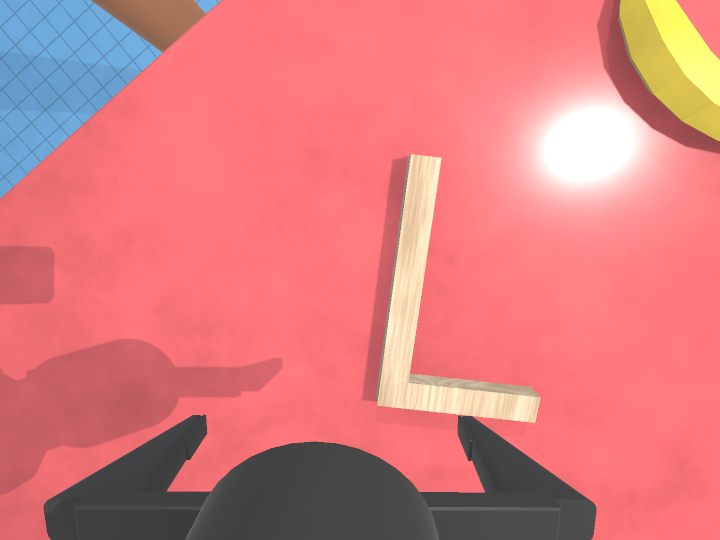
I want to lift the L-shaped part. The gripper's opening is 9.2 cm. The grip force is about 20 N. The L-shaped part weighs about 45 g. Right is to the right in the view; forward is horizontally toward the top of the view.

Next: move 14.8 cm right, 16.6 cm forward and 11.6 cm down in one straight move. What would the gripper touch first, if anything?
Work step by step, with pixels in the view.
Path of the gripper's tip: (332, 424) to (600, 48)
Height above the table: 13.5 cm to 1.9 cm
After 22.9 cm, a finger hits the banana at (677, 63).
Answer: The banana

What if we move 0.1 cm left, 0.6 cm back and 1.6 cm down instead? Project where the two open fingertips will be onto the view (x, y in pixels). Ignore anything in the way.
(219, 415) and (446, 416)

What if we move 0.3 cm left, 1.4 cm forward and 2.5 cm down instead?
(218, 361) and (437, 362)
